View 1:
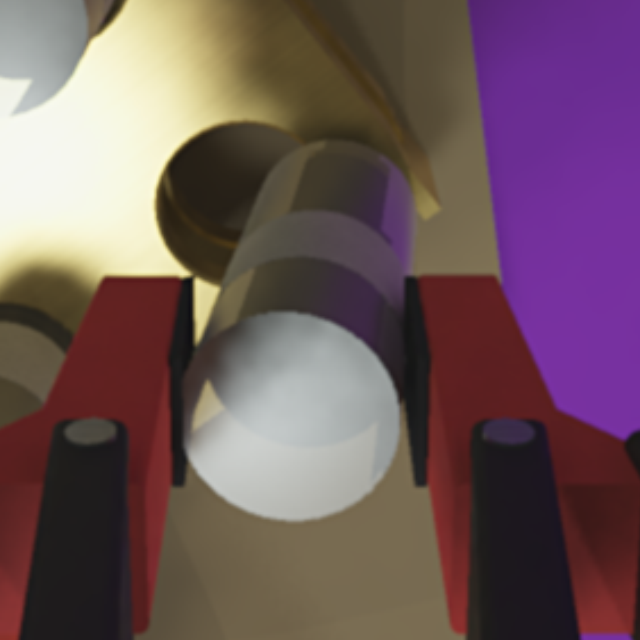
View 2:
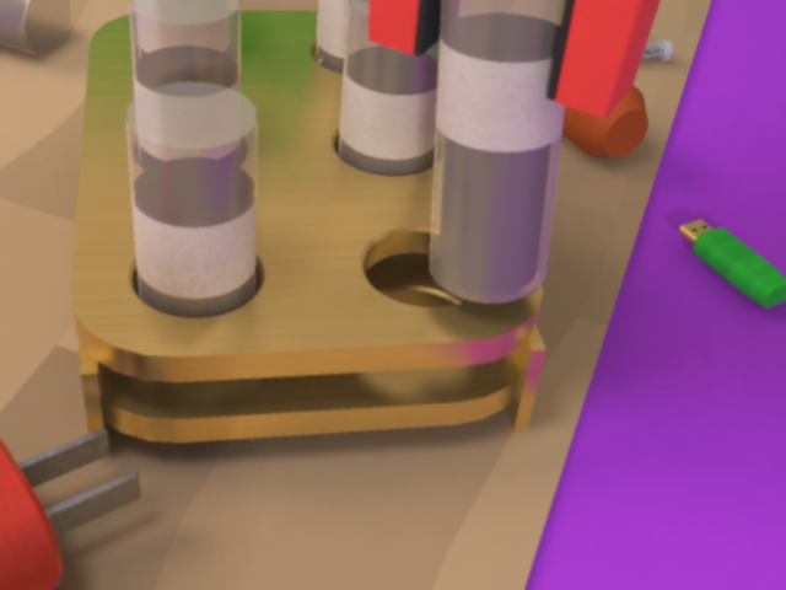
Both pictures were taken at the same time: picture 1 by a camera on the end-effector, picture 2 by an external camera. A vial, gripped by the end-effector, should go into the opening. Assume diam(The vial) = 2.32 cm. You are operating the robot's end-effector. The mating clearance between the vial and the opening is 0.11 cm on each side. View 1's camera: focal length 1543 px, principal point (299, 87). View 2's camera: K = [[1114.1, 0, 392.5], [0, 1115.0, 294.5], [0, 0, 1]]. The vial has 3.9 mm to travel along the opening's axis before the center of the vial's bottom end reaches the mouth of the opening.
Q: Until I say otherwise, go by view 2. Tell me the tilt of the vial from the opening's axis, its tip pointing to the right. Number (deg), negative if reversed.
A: 5
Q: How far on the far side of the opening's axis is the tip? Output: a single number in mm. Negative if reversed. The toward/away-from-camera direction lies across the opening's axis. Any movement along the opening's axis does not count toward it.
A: -4
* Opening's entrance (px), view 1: (244, 207)
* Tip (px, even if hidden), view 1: (337, 215)
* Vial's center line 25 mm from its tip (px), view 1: (322, 276)
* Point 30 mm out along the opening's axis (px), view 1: (236, 289)
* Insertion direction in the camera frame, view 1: [0.00, -0.28, 0.96]
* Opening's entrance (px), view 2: (424, 265)
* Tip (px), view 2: (486, 273)
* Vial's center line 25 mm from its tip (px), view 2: (495, 162)
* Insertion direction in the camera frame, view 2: [-0.09, 0.77, 0.63]
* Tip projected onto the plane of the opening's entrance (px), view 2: (484, 288)
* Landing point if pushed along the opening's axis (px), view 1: (336, 205)
